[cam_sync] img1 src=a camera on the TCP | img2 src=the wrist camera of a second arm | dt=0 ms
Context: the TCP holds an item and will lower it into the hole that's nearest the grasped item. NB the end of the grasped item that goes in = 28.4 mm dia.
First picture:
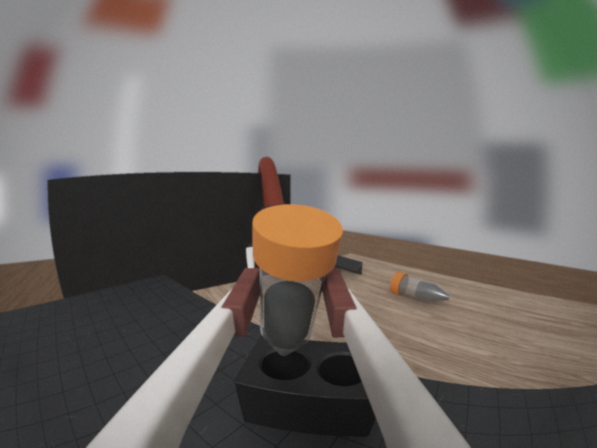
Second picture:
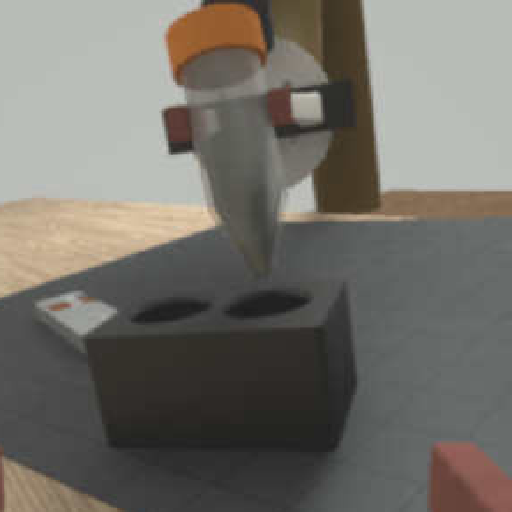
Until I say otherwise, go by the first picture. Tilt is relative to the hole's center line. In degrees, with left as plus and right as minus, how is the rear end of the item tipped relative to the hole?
-4°
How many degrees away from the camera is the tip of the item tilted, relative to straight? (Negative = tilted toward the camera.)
20°
